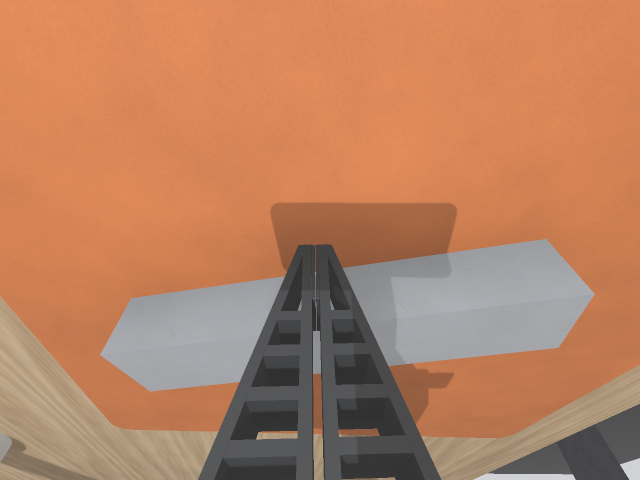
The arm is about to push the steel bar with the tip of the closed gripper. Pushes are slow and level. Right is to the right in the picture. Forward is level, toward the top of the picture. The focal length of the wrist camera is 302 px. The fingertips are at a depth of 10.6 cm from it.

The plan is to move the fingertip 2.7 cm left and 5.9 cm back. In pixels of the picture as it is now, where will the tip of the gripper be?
(261, 348)

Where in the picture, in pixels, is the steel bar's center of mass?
(331, 321)

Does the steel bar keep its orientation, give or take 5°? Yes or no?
No
